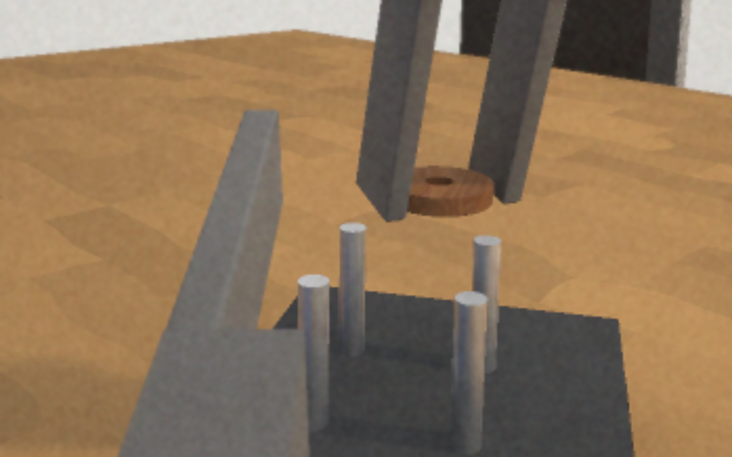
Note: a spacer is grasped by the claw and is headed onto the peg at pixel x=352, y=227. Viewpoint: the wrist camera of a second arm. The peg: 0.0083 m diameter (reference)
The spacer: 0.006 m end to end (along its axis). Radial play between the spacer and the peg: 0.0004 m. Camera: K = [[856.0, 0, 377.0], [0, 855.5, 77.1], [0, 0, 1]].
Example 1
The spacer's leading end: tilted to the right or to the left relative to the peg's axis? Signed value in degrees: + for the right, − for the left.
0
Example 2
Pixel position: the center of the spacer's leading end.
[439, 199]
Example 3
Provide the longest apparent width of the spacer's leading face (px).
108 px
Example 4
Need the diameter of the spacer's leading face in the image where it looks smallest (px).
34 px
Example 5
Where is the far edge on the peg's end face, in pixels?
[353, 222]
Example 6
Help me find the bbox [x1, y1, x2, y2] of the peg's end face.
[339, 222, 366, 232]
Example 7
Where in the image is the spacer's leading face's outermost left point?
[385, 197]
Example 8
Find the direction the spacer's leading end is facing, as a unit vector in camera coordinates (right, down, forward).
[-0.02, 0.98, 0.18]
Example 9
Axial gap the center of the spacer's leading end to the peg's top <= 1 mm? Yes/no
no
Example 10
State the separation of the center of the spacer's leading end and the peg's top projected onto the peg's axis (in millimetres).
9.2 mm
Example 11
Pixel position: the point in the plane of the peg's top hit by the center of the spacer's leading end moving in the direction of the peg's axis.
[438, 227]
